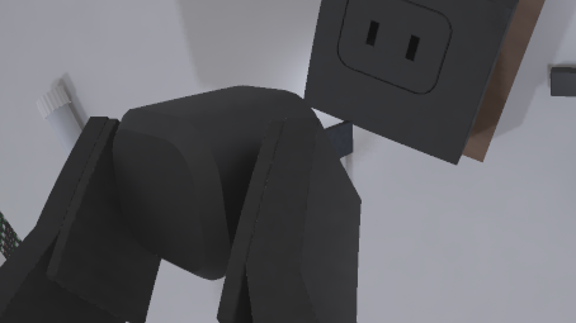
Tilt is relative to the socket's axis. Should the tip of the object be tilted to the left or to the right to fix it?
The tip should be tilted to the left.

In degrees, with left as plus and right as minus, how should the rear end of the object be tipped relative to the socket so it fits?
-7°

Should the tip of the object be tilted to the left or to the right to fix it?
The tip should be tilted to the left.

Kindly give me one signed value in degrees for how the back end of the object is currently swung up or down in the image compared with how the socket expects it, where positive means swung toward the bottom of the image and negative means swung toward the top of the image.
-13°

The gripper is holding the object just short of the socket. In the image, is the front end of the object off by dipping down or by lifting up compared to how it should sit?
down

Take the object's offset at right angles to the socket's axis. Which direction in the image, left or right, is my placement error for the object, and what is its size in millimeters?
Right, 2 mm

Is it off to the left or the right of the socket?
right

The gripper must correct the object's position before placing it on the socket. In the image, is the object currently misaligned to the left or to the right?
To the right

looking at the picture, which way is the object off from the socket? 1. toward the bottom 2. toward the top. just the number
1

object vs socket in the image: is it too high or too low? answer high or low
low

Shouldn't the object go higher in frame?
Yes

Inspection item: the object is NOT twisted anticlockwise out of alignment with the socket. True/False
False

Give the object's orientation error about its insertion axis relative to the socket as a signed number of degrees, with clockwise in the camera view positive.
-19°
